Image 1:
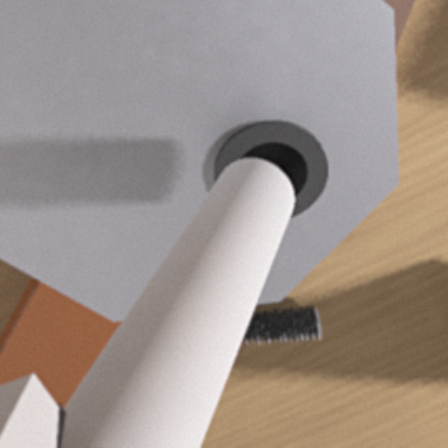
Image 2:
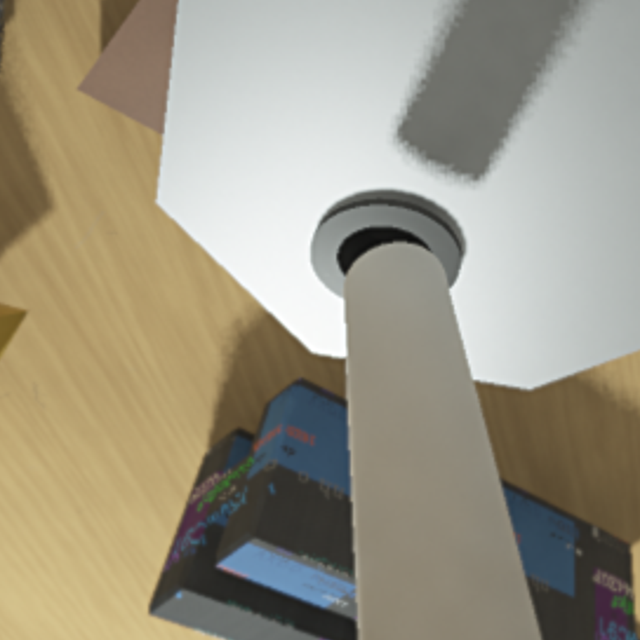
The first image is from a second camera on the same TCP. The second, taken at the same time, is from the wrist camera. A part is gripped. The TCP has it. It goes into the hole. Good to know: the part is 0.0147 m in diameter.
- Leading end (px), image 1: (255, 194)
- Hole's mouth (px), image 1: (271, 174)
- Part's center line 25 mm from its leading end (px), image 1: (216, 267)
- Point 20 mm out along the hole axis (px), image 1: (289, 237)
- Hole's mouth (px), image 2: (385, 260)
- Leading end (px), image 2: (395, 288)
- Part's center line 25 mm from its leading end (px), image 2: (411, 389)
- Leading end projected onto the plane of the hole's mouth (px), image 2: (404, 244)
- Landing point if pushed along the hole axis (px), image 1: (249, 168)
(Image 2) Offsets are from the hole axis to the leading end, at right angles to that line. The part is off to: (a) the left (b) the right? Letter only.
b
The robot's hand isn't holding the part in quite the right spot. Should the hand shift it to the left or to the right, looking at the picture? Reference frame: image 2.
It should shift it to the left.
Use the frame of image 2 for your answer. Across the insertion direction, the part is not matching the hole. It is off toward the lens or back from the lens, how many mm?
Toward the lens, 4.1 mm.
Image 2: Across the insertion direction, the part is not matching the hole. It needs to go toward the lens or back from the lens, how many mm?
Back from the lens, 4.1 mm.
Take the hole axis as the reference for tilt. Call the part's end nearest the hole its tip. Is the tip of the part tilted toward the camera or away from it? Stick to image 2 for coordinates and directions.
away
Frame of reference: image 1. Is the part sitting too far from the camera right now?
No
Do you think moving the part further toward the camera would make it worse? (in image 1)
Yes
